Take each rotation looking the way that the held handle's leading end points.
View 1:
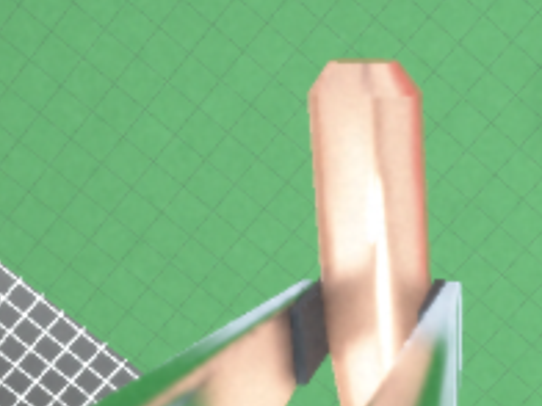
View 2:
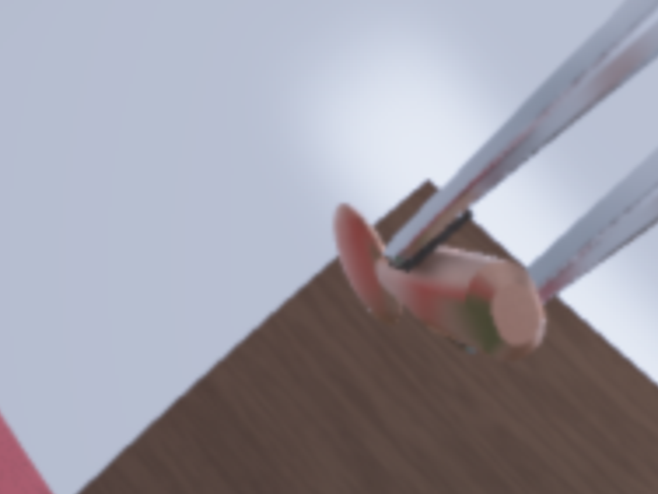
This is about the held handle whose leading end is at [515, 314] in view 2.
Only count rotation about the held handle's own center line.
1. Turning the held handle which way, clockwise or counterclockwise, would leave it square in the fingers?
clockwise
